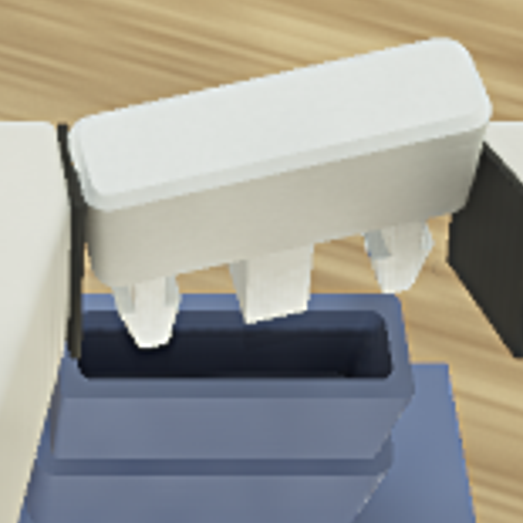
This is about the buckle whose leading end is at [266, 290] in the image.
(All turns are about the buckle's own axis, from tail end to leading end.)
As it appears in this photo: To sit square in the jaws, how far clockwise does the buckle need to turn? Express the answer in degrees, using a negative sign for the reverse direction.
10
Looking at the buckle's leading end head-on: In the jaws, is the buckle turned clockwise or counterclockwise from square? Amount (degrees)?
clockwise, 10°
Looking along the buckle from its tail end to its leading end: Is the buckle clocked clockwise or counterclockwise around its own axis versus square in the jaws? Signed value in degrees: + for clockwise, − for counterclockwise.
-10
